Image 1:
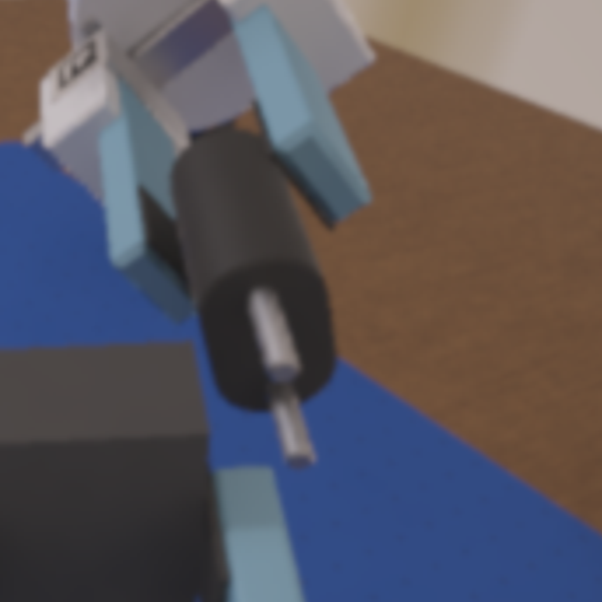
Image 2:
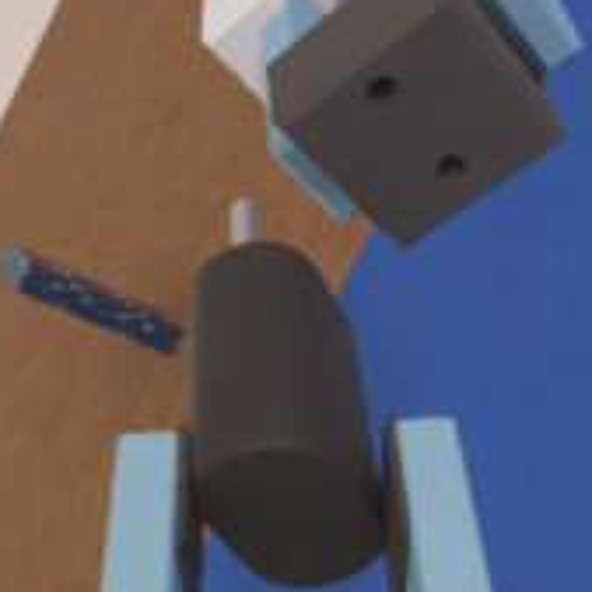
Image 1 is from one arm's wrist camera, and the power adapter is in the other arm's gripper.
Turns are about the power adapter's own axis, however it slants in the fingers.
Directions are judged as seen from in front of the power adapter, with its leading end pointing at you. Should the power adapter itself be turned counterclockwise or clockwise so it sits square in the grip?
counterclockwise
